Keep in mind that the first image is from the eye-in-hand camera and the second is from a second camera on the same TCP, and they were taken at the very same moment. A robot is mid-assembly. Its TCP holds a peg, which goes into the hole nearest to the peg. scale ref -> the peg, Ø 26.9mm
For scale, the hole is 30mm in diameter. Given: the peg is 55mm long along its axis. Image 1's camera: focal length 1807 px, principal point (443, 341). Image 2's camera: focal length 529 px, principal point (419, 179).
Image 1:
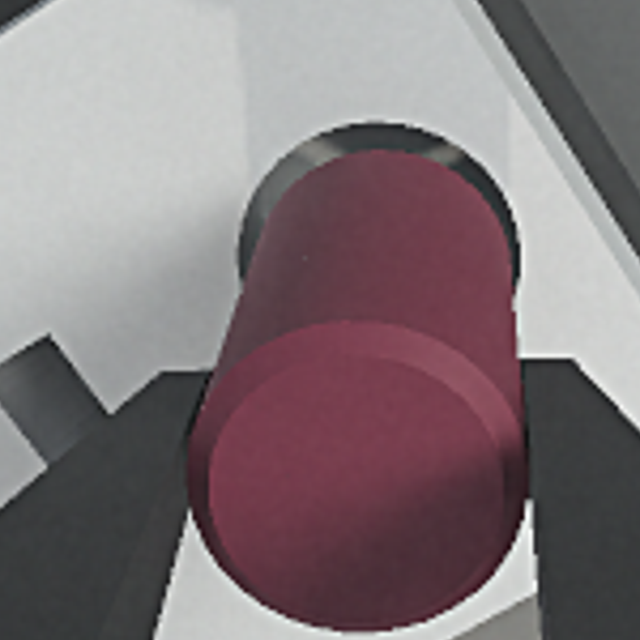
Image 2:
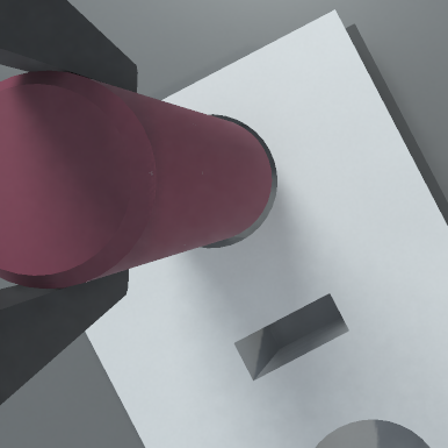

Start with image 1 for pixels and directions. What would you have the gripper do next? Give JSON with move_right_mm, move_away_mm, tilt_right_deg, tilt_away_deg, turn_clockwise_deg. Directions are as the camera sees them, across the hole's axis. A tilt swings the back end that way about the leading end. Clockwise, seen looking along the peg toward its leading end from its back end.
{"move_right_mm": -0.6, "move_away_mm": -0.8, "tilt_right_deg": 0, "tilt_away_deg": 0, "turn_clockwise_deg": 0}
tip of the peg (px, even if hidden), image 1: (383, 268)
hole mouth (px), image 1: (379, 260)
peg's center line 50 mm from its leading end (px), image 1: (359, 465)
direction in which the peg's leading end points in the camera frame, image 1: [0.01, -0.35, 0.94]
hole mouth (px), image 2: (210, 181)
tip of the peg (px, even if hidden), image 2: (214, 179)
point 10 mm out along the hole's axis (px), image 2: (191, 181)
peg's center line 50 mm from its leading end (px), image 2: (64, 179)
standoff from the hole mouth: 0.2 mm
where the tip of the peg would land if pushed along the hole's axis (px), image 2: (214, 179)
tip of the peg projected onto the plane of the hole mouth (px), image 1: (383, 268)
